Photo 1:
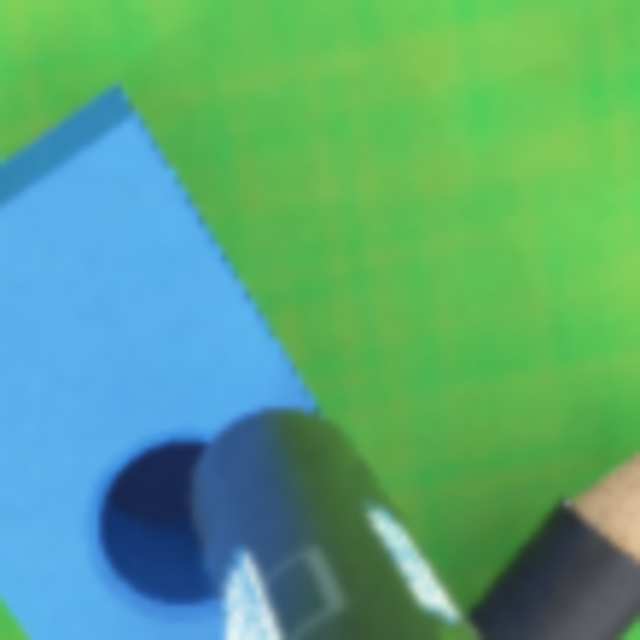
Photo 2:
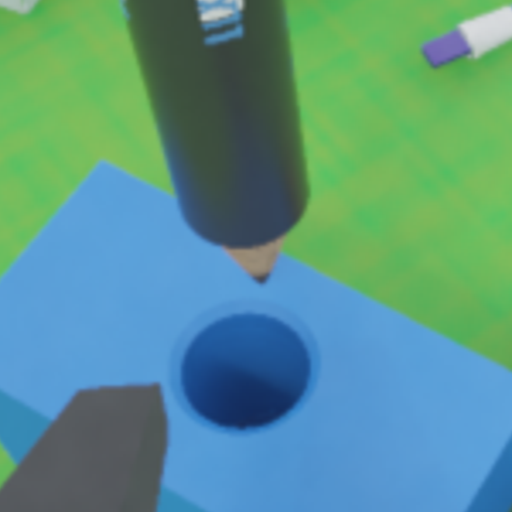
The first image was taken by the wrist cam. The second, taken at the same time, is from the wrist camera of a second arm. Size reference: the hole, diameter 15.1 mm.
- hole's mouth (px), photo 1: x=184, y=527
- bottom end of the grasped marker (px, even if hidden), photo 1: x=257, y=448
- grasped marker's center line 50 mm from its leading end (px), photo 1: x=331, y=611
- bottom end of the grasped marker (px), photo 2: x=262, y=279
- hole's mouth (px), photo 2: x=244, y=365
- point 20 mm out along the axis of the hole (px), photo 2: x=222, y=276
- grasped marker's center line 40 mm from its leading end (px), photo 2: x=213, y=45
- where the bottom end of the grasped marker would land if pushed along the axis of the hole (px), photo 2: x=264, y=293
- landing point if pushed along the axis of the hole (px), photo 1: x=254, y=439

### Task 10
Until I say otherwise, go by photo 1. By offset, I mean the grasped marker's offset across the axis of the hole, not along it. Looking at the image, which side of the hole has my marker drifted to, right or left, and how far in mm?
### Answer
Right, 6 mm

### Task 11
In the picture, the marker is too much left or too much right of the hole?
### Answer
Too much right

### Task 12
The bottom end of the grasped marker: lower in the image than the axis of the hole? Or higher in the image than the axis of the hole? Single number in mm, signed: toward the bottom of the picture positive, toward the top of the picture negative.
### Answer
-8

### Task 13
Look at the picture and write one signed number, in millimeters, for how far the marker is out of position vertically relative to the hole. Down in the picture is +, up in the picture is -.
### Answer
-8 mm

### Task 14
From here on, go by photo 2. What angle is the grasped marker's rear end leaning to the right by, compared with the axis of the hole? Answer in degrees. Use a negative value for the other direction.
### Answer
0
